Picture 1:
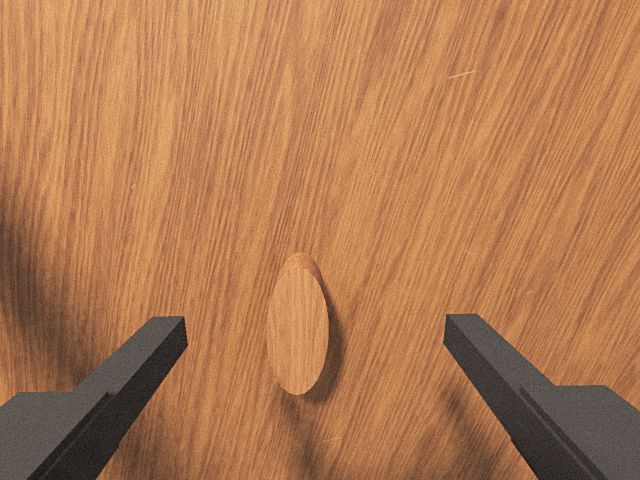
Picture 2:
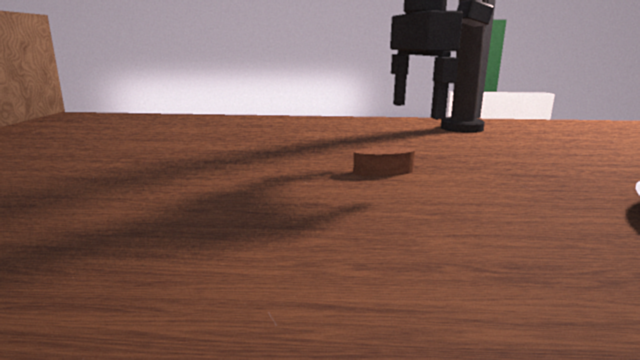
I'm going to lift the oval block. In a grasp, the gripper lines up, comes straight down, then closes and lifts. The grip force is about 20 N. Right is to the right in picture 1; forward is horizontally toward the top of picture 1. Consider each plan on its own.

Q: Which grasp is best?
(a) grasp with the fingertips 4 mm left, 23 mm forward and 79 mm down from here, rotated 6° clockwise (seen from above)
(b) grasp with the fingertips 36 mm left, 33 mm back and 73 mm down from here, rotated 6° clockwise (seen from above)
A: (b)

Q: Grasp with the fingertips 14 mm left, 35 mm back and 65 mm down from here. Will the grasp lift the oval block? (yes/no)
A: yes

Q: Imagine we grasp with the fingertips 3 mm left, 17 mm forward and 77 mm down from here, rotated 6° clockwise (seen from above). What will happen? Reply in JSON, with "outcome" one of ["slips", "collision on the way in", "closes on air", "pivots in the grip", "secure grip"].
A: {"outcome": "closes on air"}

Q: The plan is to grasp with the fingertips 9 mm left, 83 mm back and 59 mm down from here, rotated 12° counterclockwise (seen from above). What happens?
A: It slips out as the fingers close.
